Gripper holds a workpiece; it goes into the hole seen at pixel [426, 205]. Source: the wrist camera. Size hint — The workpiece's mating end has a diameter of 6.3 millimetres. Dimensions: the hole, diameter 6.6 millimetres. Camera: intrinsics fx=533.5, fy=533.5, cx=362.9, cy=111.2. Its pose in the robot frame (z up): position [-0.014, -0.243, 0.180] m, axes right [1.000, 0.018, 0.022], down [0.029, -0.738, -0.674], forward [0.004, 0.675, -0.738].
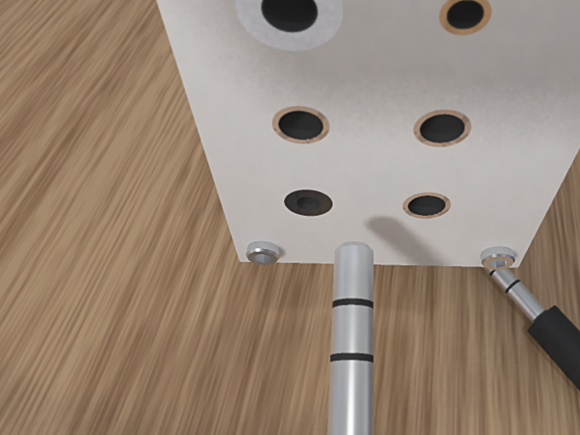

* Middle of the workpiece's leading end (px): (354, 245)
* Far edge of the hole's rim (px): (426, 215)
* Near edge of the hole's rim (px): (427, 195)
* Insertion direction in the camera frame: [0.01, -0.74, 0.67]
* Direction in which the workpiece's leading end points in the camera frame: [0.01, -0.85, 0.53]
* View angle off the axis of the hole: 57.7°
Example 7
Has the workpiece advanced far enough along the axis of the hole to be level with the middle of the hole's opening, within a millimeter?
No
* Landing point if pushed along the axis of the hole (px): (355, 204)
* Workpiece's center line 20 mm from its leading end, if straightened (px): (350, 377)
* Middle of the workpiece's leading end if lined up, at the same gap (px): (429, 246)
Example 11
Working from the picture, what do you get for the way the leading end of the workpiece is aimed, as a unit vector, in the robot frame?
[-0.01, 0.98, 0.18]
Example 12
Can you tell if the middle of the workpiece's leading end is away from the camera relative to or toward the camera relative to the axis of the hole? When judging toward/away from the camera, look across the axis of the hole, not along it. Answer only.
Toward
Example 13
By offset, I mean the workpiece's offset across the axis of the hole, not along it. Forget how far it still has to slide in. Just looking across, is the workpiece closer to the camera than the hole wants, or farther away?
closer
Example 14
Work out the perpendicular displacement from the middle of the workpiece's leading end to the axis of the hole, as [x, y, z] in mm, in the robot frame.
[12.4, 0.1, 0.2]
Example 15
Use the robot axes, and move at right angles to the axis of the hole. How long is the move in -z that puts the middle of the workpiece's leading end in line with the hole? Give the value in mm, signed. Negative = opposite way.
0
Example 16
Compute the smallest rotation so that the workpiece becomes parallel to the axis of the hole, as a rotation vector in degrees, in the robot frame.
[-10, 0, 0]
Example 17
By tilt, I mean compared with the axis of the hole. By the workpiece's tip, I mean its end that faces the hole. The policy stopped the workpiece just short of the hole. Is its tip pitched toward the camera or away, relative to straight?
Its tip is pitched toward the camera.
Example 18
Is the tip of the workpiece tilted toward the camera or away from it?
toward
